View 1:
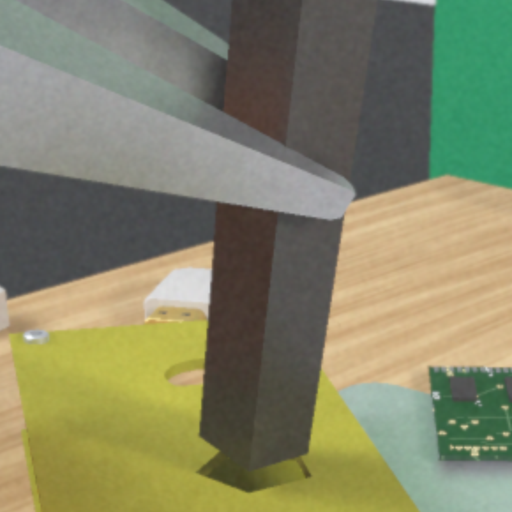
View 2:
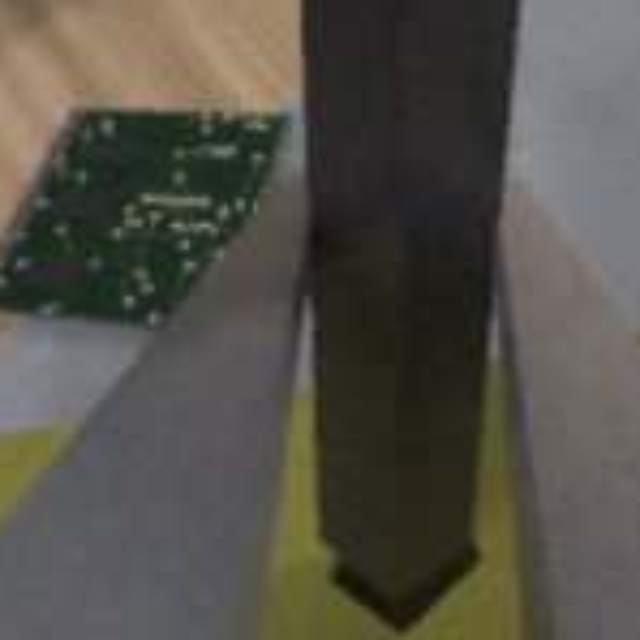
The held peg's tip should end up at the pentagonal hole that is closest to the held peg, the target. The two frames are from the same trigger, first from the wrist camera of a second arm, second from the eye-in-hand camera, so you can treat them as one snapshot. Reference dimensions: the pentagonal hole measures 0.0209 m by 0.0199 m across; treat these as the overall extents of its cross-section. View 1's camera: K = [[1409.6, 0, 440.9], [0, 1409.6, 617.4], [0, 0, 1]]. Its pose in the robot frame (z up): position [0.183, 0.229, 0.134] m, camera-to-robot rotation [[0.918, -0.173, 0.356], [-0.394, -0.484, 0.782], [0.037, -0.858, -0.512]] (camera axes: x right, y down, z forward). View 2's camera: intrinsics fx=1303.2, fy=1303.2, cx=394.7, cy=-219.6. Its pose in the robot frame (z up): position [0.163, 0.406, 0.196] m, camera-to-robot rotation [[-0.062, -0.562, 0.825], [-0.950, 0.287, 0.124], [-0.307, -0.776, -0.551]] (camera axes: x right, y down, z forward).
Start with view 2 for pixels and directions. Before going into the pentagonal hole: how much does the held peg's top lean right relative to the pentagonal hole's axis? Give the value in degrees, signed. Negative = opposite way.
+19
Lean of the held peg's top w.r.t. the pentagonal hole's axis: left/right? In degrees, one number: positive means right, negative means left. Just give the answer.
+19
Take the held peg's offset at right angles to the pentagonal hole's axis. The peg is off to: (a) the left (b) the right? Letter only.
b
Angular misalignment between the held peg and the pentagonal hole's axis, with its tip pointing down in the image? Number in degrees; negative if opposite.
+2
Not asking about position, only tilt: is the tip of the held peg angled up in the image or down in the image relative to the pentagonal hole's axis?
Down
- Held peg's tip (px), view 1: [255, 435]
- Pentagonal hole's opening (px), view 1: [255, 466]
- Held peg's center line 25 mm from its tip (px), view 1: [268, 321]
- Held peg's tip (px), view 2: [395, 517]
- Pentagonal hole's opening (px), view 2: [404, 541]
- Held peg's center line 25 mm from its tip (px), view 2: [398, 403]
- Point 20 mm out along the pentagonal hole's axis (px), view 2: [354, 467]
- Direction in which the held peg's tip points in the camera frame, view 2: [-0.01, 0.84, 0.54]
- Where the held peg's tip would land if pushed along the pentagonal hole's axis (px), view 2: [411, 541]
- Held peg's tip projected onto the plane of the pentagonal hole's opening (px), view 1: [256, 469]
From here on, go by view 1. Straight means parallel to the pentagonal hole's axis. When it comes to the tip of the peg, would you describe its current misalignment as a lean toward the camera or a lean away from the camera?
Away
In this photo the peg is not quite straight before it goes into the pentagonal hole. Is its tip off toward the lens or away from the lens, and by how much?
Away from the lens, 18°
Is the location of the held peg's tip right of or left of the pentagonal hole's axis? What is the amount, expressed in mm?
0.2 mm right
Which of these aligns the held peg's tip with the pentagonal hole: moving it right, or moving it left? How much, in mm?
0.2 mm left
